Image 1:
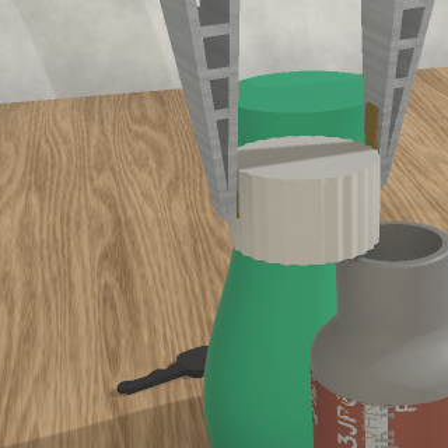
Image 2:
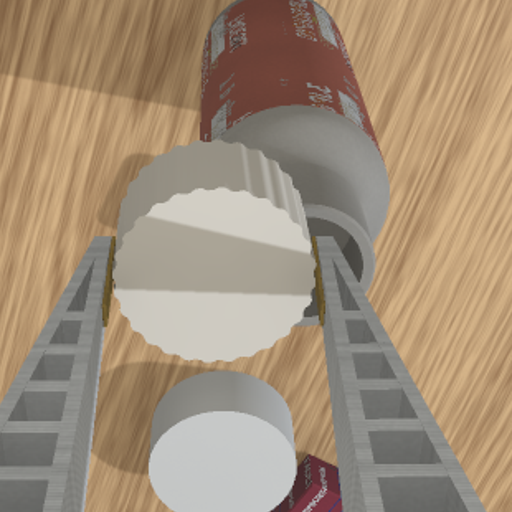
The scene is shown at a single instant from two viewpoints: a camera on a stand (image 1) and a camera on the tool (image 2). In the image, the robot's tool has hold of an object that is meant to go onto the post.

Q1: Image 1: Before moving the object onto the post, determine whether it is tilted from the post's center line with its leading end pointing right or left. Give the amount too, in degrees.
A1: left, 1°
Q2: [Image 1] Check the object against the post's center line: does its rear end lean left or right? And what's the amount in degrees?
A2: right, 1°
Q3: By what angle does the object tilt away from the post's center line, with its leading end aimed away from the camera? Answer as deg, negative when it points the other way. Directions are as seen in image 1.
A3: -1
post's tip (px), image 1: (394, 242)
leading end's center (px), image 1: (305, 237)
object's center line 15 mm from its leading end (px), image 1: (303, 171)
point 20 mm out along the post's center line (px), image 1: (394, 155)
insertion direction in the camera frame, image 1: [0.03, 0.88, 0.47]
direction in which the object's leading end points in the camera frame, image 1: [0.01, 0.90, 0.44]
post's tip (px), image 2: (304, 268)
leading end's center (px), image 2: (211, 224)
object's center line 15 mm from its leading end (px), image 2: (214, 267)
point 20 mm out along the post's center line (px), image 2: (313, 331)
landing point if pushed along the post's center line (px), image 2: (211, 220)
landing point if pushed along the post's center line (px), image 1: (305, 243)
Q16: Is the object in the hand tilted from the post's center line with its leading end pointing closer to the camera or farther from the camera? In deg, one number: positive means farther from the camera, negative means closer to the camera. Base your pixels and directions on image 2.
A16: 1
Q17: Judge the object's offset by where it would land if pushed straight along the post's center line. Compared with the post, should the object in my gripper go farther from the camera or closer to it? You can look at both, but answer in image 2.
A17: It should go farther from the camera.
